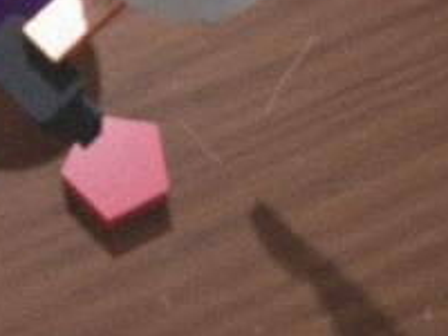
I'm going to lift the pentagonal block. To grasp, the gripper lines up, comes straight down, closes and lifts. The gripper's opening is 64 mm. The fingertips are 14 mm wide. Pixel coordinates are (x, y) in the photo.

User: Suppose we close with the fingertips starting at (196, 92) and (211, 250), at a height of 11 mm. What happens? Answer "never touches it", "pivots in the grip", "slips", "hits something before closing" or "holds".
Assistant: never touches it
